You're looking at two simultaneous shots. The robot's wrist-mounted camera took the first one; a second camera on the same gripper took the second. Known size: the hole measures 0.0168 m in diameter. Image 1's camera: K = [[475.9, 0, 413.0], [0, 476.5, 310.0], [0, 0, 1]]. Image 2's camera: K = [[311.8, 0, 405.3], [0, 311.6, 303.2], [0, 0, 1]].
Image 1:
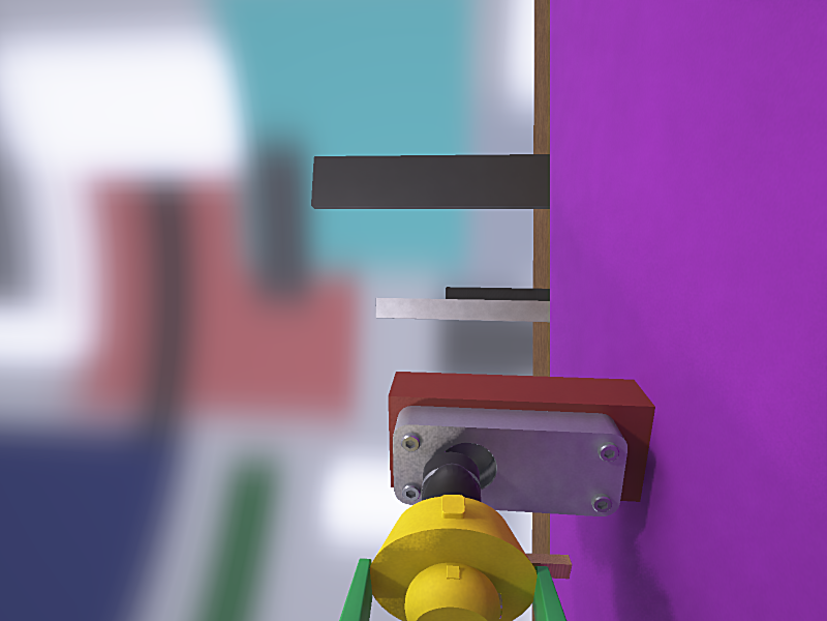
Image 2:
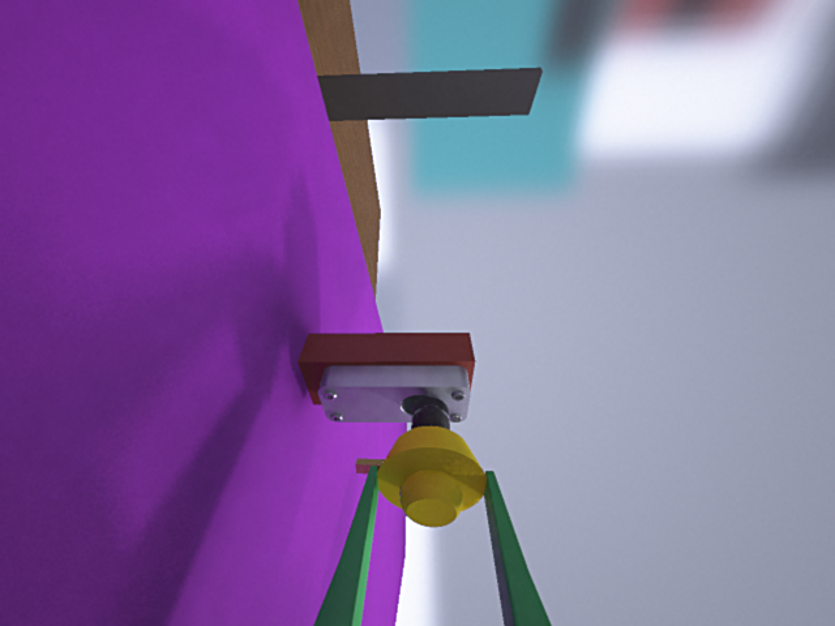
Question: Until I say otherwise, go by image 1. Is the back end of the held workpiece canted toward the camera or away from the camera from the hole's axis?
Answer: away

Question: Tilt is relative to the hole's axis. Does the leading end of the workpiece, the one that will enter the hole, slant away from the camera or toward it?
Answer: toward

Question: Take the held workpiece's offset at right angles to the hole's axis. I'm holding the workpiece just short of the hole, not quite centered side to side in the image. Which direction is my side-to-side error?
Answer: Leftward.

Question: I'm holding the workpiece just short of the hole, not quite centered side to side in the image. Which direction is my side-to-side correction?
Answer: Rightward.

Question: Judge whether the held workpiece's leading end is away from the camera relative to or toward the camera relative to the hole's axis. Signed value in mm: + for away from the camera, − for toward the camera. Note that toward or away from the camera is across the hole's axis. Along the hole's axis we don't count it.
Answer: 0
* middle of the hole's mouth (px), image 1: (468, 467)
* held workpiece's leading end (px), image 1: (450, 471)
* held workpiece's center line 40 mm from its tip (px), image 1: (452, 608)
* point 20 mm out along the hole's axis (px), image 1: (468, 514)
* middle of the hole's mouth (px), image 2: (419, 406)
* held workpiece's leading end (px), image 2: (430, 409)
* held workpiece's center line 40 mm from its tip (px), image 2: (431, 499)
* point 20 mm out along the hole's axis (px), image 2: (419, 448)
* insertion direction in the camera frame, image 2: [0.02, -0.62, 0.78]
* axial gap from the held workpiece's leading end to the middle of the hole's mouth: 2 mm
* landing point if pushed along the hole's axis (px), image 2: (430, 406)
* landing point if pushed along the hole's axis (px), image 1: (451, 467)
